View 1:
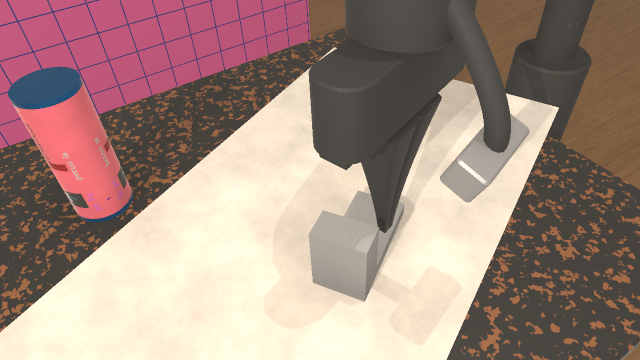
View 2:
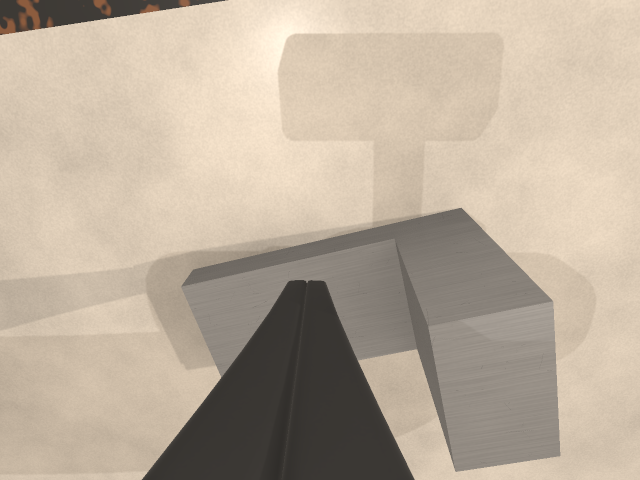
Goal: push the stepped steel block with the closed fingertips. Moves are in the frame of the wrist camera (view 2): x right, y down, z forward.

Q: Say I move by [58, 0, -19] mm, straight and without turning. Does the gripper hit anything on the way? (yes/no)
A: yes

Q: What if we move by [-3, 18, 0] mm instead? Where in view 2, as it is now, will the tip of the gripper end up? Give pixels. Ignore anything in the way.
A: [296, 349]

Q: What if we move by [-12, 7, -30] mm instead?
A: [251, 334]
